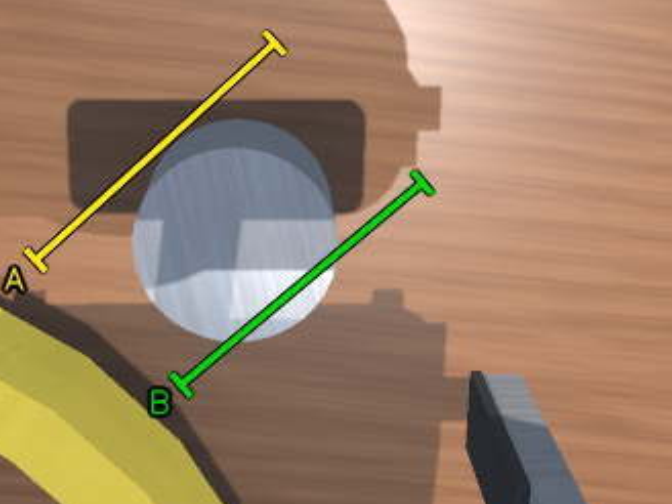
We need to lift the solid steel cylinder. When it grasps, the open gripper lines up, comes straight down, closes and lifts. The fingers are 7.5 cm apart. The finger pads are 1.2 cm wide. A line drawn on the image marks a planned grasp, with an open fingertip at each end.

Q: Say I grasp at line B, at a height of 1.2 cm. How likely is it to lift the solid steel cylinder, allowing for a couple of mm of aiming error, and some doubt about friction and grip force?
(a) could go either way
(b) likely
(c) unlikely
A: c
